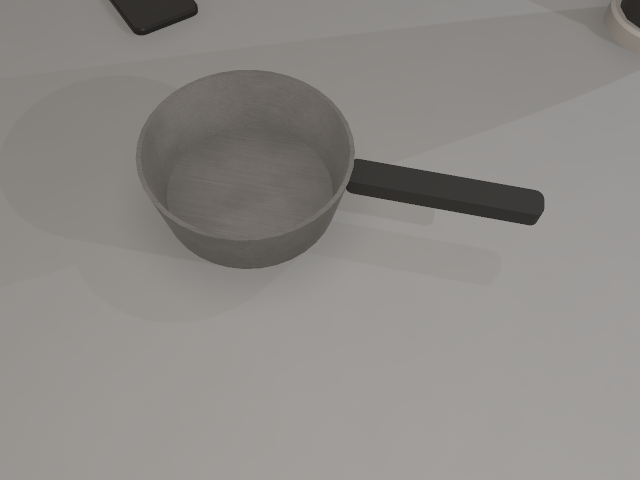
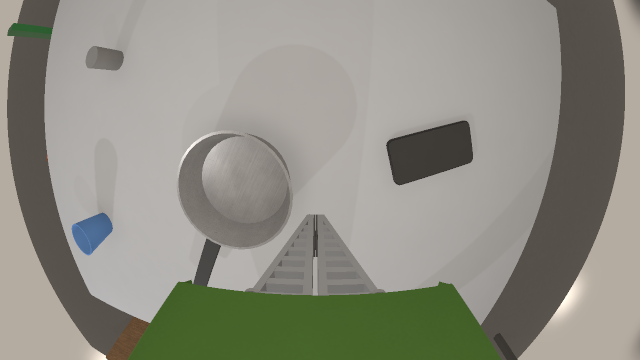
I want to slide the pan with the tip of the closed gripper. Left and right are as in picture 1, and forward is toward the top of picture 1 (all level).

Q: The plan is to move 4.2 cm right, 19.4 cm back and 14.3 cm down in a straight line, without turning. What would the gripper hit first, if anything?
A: Nothing
